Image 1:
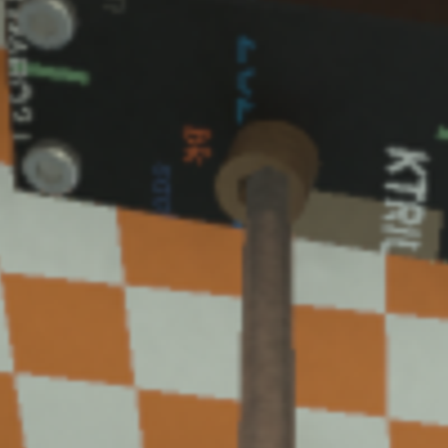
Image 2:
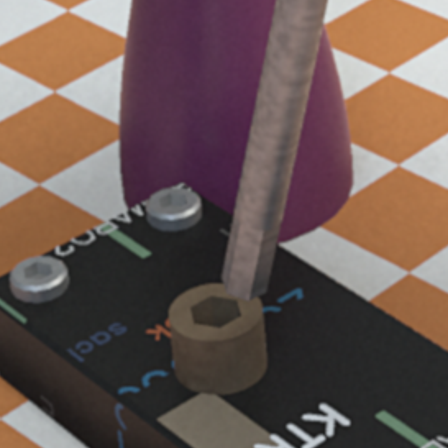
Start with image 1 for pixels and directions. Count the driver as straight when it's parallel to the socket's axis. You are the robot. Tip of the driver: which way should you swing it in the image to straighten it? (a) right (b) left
a
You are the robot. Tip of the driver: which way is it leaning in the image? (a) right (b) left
b
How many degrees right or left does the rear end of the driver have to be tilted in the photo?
10.8° left.
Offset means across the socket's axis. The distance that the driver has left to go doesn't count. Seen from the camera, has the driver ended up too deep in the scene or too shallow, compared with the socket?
Too shallow
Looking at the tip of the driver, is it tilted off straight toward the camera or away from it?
Away
